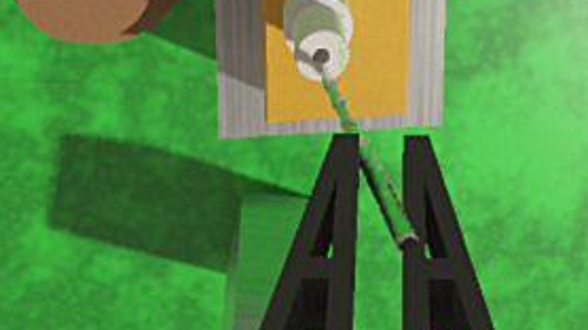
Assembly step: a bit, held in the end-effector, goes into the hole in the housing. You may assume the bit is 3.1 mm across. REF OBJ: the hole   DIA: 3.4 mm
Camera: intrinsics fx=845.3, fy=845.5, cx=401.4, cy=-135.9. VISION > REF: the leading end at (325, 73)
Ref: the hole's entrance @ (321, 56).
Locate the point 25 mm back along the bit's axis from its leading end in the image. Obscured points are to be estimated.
(356, 136)

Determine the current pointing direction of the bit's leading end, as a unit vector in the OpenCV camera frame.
[-0.29, -0.19, 0.94]

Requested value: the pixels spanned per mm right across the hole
5.1

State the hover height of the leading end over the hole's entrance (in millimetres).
1.3

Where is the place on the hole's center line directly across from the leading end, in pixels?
(322, 59)

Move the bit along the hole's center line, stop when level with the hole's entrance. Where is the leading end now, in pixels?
(325, 70)

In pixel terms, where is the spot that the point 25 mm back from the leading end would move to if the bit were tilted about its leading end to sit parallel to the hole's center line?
(334, 138)

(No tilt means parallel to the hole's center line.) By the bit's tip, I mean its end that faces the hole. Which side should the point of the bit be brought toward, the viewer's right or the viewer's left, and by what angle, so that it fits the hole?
The viewer's right, 8°

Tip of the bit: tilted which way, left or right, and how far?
8° to the left

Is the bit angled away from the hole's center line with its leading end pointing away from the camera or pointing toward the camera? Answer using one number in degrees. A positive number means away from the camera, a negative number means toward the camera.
-1

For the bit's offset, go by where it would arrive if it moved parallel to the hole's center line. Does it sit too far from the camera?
Yes.

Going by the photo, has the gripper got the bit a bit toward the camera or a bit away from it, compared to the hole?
A bit away from the camera, 3.1 mm.
